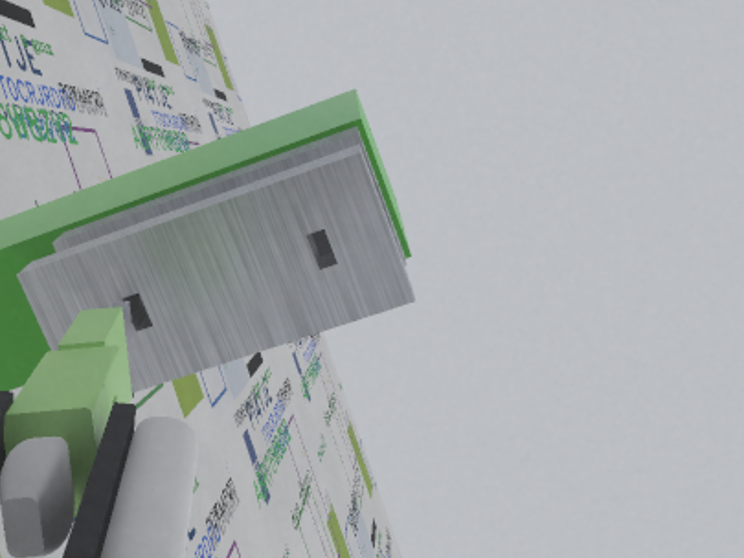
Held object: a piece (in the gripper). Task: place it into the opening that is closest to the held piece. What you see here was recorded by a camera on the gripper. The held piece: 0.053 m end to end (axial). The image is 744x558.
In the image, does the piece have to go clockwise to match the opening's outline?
No.
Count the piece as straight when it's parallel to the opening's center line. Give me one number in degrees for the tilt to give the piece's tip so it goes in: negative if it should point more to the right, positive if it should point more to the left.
-6°
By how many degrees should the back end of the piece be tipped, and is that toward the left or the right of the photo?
6°, toward the left.
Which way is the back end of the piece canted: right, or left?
It's canted right.
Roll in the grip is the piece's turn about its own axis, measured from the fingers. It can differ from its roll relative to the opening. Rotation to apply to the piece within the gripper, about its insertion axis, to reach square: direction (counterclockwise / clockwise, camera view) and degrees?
clockwise, 11°
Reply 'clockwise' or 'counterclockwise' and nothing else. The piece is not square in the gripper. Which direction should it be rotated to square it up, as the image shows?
clockwise
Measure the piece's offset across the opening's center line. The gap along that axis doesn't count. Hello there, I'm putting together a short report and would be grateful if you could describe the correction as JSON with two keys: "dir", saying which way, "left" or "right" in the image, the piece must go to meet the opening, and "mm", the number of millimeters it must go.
{"dir": "right", "mm": 1.7}
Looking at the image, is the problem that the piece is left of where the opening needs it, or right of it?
It's left of it.
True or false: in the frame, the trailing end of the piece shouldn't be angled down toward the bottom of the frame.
False
